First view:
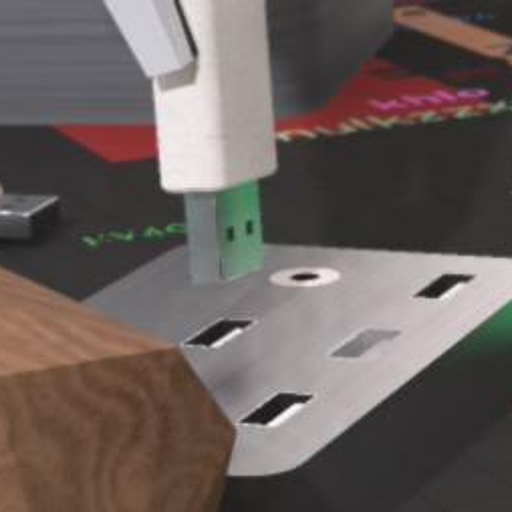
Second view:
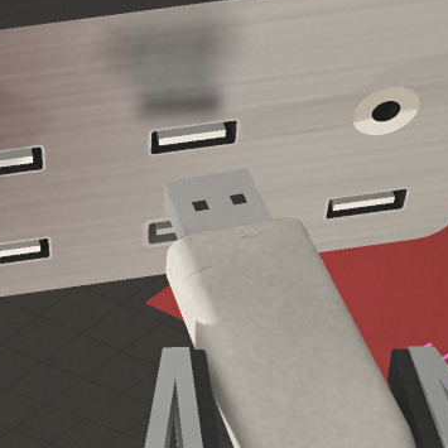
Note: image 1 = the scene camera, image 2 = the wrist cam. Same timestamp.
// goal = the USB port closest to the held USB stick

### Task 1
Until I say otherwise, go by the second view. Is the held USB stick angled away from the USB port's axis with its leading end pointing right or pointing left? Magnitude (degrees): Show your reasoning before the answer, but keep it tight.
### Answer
Leading end at (205, 185)
30 mm back along its center line: (282, 353)
If it were straight, that would be at (260, 367)
The difference has a component of 24.3 px right
At about 8.33 px/mm, that's 24.3 / 8.33 = 2.9 mm
Its tail end leans asin(2.9 / 30) = 6° that way, so its leading end points left
So: Left, 6°
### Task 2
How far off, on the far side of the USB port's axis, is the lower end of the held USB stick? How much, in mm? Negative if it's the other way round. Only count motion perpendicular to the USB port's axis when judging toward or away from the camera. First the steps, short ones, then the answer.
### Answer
The second view: leading end at (205, 185), USB port at (193, 137)
The first view: leading end at (227, 275), USB port at (219, 332)
Let g be the gap along the axis, d the offset away from the second view's camera, and s the offset to the right in the second view
s ≈ -0.5 mm
In the second view it looks 6.8 mm out along the axis: 0.75 g + 0.67 d = 6.8
In the first view it looks 1.5 mm across the axis (right is positive): 0.98 d + 0.21 s = 1.5
Solving: g = 7.6 mm, d = 1.6 mm
So: 1.6
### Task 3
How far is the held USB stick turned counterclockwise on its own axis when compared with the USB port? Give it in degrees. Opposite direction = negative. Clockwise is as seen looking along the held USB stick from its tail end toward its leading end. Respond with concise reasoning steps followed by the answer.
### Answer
Across its leading end, its midline runs from (163, 192) to (246, 178)
Matched to the USB port, that would run from (163, 194) to (246, 177)
So it's rolled about 2° clockwise
So: -2
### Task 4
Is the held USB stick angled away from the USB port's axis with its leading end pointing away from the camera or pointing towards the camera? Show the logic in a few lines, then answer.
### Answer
If it were straight, the held USB stick would be seen about 50° from end-on
It's seen about 48° from end-on
Its tail end leans 50 - 48 = 2° towards the camera, so its leading end points away from the camera
So: Away
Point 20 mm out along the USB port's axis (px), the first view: (211, 180)
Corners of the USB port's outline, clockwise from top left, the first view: (182, 344), (222, 318), (255, 321), (216, 347)
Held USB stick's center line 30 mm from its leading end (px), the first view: (209, 38)
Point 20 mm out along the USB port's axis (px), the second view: (227, 246)
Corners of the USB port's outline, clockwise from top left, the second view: (151, 131), (237, 119), (235, 143), (150, 154)
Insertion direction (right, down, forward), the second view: [-0.12, -0.72, 0.69]
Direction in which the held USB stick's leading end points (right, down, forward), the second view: [-0.20, -0.65, 0.73]
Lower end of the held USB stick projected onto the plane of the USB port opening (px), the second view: (192, 145)
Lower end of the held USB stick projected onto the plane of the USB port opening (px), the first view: (230, 333)
